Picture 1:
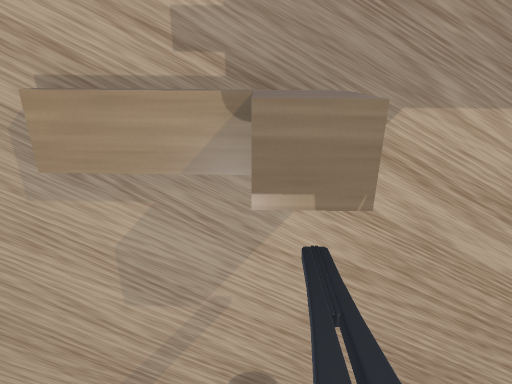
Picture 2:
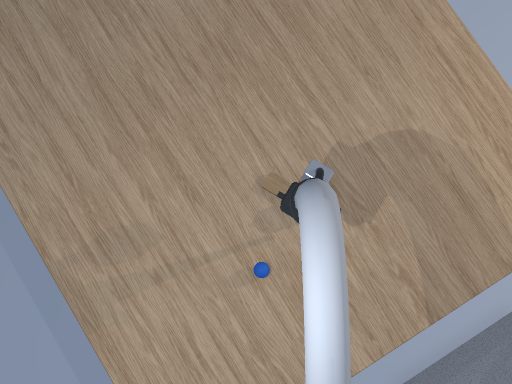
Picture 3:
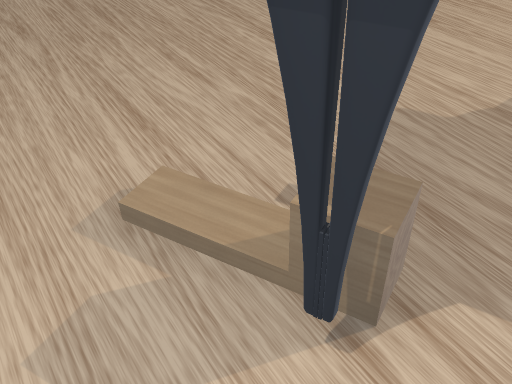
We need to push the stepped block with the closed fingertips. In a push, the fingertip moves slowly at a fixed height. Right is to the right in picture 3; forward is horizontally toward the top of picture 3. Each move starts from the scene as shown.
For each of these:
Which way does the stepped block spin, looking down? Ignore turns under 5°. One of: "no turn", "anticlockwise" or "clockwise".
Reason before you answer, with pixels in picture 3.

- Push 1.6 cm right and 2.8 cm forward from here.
Center of mass: (298, 231)
Path: (320, 313) to (359, 245)
Looking along the push, its line passes 2.6 cm right of the center of mass.
Pushing on the right turns it counterclockwise.
Answer: anticlockwise

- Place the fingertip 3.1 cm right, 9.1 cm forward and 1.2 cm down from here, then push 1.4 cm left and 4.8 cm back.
Center of mass: (298, 231)
Path: (366, 166) to (352, 241)
Looking along the push, its line passes 2.1 cm left of the center of mass.
Pushing on the left turns it clockwise.
Answer: clockwise

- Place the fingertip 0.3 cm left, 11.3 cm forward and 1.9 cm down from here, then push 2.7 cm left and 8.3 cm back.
Center of mass: (298, 231)
Path: (290, 151) to (228, 278)
Looking along the push, its line passes 2.0 cm right of the center of mass.
Pushing on the right turns it counterclockwise.
Answer: anticlockwise

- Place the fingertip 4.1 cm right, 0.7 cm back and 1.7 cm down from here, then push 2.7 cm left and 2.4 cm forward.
Center of mass: (298, 231)
Path: (451, 363) to (351, 302)
Looking along the push, its line passes 1.2 cm left of the center of mass.
The fingertip meets that side 55° from head-on, so it slides along it, and the force ends up near the center of mass.
Answer: no turn

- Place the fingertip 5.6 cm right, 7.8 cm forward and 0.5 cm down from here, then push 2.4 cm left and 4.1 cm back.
Center of mass: (298, 231)
Path: (432, 169) to (397, 237)
Looking along the push, its line passes 3.6 cm left of the center of mass.
Pushing on the left turns it clockwise.
Answer: clockwise
